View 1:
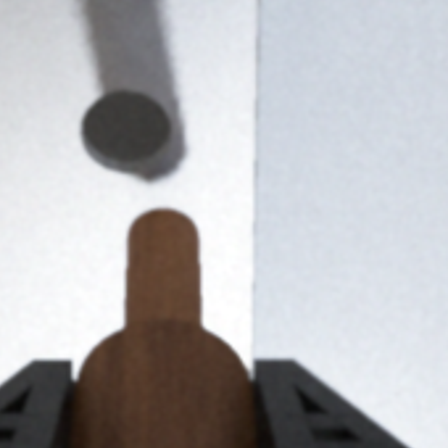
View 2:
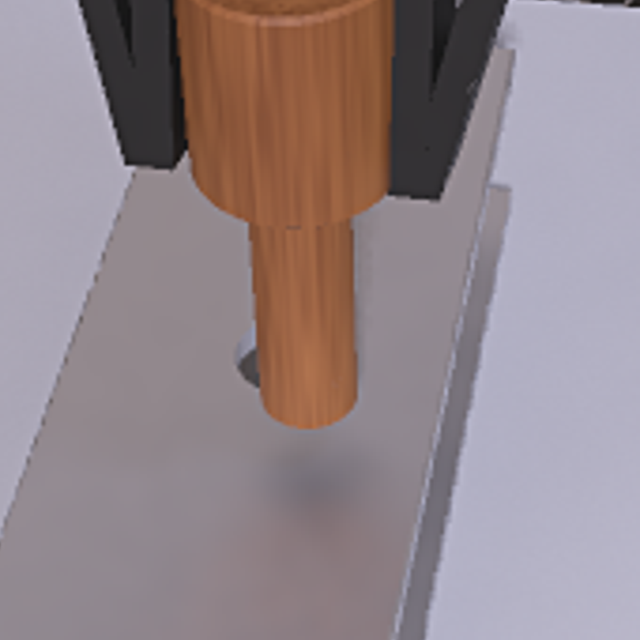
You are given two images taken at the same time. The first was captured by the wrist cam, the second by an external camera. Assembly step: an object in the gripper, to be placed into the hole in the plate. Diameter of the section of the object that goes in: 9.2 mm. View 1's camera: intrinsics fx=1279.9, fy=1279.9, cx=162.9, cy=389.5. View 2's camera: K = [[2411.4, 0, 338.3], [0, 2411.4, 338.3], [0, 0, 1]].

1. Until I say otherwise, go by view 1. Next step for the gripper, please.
Move the object 5 mm left and 11 mm toward the camera. Then slide it straight in.
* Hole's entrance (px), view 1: (125, 132)
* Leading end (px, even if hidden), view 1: (163, 237)
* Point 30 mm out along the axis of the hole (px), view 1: (119, 271)
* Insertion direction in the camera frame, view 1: [0.00, -0.63, 0.78]
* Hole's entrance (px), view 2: (290, 354)
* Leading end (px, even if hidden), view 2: (309, 396)
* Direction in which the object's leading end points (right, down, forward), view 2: [0.03, 0.71, 0.70]
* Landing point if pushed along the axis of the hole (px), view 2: (311, 439)
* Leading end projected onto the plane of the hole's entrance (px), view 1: (163, 212)
